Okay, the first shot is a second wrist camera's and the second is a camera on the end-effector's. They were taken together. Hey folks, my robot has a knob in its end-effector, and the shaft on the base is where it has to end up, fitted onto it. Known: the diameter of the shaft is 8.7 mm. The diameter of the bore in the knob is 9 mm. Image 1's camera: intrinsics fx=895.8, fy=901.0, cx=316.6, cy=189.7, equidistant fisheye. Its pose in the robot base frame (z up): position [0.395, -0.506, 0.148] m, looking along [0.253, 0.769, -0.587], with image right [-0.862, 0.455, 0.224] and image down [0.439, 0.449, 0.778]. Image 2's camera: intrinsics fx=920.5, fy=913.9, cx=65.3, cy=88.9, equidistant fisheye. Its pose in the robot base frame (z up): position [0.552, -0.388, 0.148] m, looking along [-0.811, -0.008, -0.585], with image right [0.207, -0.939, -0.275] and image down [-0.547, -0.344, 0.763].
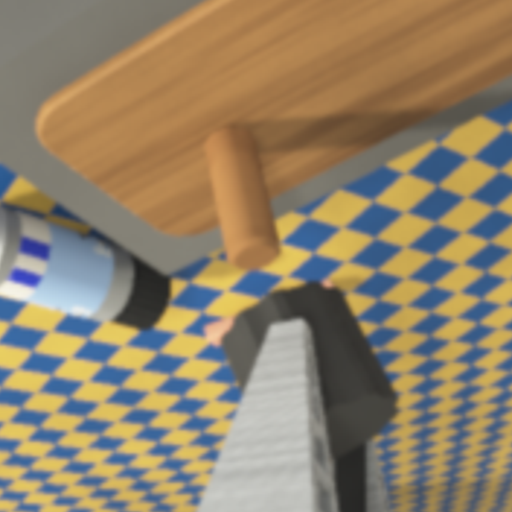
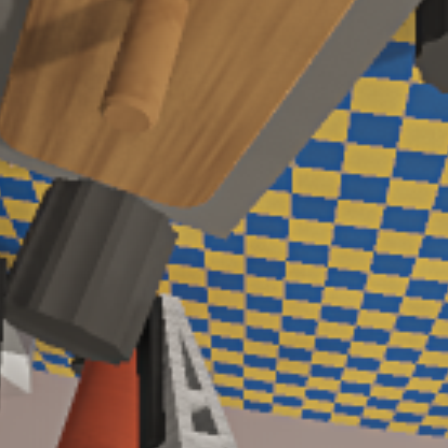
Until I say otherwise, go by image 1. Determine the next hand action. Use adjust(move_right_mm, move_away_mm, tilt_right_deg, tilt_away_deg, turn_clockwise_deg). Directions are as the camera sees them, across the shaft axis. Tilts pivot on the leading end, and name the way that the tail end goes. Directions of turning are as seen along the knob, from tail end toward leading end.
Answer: adjust(-1.8, 3.1, -11, 0, 0)
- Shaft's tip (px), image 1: (255, 258)
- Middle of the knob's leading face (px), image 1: (282, 323)
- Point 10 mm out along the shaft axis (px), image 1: (267, 312)
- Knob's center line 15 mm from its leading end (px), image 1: (324, 410)
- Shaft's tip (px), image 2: (127, 119)
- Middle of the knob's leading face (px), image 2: (111, 212)
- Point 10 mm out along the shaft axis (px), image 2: (109, 175)
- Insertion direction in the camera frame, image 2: [0.28, -0.76, 0.58]
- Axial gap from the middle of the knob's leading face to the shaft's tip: 14.0 mm
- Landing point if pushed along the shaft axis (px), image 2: (135, 134)
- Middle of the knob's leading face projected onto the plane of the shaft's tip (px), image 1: (264, 245)
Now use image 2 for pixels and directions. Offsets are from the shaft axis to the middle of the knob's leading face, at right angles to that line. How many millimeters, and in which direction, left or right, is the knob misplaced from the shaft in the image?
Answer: 1.8 mm, right
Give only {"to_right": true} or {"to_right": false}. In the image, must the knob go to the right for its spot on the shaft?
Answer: {"to_right": false}
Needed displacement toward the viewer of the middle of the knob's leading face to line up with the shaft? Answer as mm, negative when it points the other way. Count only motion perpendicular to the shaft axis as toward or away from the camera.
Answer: 3.1
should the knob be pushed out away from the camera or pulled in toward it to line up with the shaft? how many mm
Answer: pulled in toward the camera, 3.1 mm
